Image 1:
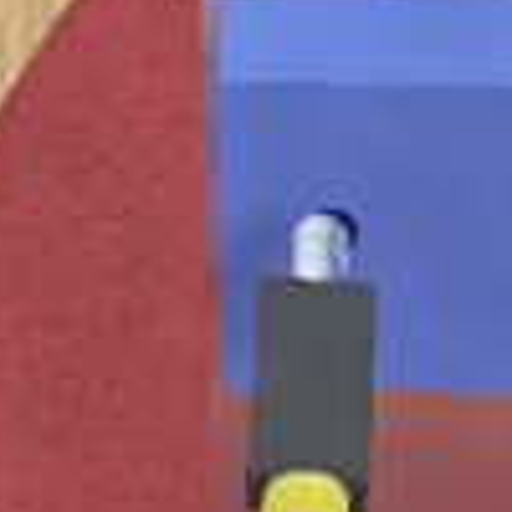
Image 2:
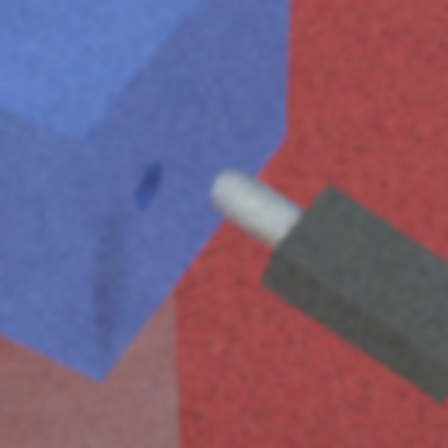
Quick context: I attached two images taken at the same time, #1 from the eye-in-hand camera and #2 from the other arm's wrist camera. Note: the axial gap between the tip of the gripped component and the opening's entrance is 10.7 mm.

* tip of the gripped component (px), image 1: (320, 227)
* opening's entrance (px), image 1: (332, 231)
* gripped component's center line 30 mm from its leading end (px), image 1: (308, 452)
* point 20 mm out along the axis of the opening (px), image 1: (338, 338)
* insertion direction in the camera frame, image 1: [0.03, -0.64, 0.77]
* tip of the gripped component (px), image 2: (219, 184)
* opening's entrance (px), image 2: (149, 185)
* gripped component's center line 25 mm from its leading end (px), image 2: (401, 304)
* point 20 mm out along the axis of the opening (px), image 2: (296, 249)
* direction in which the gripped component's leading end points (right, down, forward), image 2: [-0.80, -0.53, 0.27]
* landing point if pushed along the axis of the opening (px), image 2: (138, 149)
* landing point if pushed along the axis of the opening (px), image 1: (318, 174)
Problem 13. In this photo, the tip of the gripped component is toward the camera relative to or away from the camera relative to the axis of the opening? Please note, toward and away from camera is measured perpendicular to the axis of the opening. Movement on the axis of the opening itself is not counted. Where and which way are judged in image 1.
toward
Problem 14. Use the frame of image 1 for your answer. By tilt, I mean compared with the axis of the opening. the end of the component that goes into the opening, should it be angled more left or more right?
left
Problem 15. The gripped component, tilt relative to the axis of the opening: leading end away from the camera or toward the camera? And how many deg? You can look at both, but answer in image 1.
toward, 12 degrees
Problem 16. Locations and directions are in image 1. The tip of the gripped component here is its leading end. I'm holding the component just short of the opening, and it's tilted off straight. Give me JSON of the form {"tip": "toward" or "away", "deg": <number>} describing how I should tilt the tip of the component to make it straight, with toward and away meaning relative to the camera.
{"tip": "away", "deg": 12}
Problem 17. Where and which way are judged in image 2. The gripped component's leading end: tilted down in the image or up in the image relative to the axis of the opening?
up
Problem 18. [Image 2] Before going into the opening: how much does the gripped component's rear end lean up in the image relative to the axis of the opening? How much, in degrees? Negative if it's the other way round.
-10
